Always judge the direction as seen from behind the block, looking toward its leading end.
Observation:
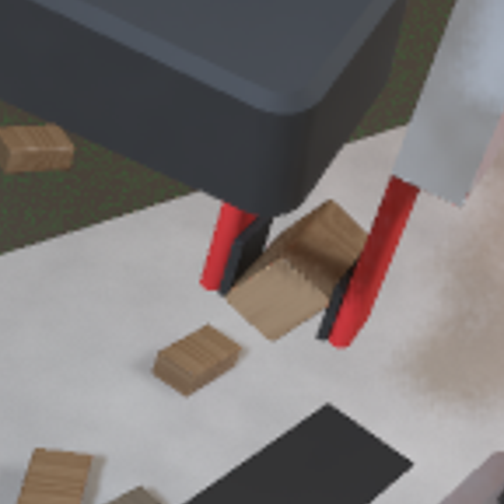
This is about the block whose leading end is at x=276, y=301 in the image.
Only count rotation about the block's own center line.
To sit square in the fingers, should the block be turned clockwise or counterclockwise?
clockwise
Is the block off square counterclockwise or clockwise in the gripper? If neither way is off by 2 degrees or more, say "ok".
counterclockwise
